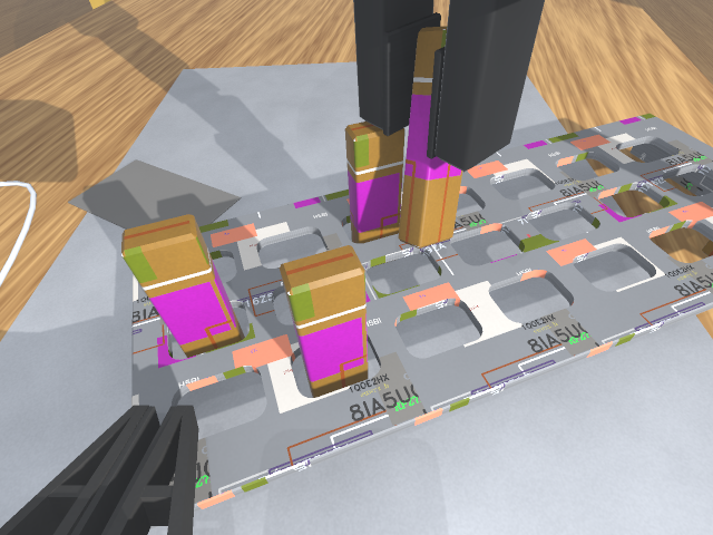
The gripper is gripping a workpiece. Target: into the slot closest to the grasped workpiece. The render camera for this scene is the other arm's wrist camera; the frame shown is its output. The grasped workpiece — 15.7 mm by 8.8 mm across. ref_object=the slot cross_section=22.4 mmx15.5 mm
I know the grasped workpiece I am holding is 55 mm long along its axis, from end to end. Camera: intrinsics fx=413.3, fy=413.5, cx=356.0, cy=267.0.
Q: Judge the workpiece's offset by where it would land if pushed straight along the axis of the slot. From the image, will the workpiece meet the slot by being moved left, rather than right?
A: Yes
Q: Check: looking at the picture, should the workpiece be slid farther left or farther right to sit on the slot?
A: Farther left
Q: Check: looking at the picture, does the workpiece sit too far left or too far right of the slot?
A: Too far right
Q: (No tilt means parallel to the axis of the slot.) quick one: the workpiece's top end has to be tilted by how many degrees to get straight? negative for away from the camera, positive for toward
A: +24°
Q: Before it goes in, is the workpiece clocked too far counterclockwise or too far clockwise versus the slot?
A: counterclockwise
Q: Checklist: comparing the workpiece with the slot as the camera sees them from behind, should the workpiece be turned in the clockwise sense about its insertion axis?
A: Yes
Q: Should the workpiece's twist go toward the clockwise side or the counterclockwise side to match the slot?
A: clockwise
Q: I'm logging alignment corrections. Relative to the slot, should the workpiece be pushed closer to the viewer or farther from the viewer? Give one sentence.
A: It should be pushed closer to the viewer.
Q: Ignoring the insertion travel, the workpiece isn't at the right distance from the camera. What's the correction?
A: Bring it closer to the camera.
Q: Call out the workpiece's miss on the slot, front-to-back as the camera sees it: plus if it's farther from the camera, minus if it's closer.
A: +2.5 mm
